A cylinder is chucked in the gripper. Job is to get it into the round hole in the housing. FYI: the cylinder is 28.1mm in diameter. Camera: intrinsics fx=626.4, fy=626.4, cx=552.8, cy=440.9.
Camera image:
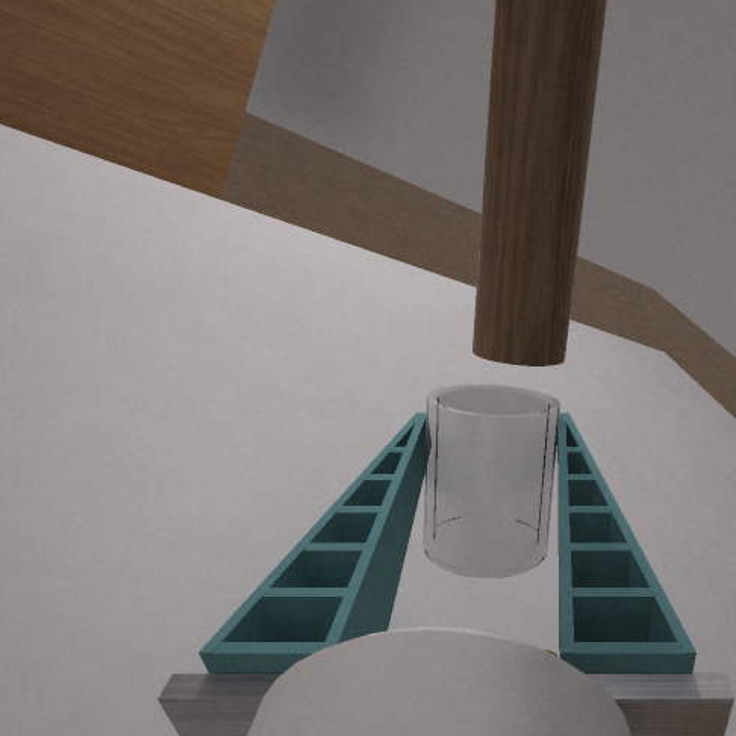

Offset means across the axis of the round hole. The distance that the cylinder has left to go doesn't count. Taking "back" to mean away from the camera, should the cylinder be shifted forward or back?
forward
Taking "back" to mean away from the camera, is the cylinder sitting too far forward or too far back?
too far back
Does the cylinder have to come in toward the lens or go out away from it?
in
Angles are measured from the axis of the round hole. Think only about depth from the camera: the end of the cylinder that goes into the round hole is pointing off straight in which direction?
Away from the camera
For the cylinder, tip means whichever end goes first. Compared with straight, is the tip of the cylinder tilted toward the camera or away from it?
The tip is tilted 2° away from the camera.
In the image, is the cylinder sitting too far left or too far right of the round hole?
Right
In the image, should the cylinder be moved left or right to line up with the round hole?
Left
